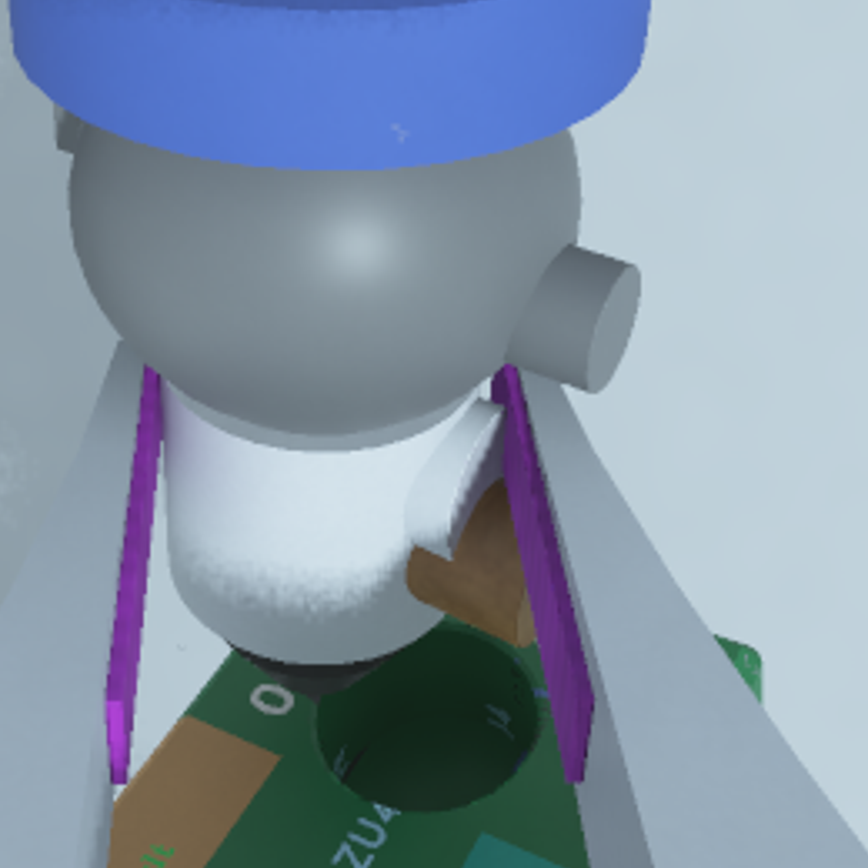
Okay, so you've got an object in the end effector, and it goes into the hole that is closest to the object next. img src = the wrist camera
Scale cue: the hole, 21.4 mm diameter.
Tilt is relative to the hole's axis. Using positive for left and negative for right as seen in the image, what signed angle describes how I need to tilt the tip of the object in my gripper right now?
-9°
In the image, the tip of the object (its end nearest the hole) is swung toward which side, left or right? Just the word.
left
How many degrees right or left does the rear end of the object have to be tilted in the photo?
9° left.
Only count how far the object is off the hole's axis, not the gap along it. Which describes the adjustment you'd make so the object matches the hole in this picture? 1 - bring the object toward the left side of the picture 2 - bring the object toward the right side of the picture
2
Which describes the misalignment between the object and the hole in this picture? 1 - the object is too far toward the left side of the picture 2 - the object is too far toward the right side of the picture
1
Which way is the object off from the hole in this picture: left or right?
left
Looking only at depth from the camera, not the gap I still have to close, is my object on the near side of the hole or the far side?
It's on the far side.
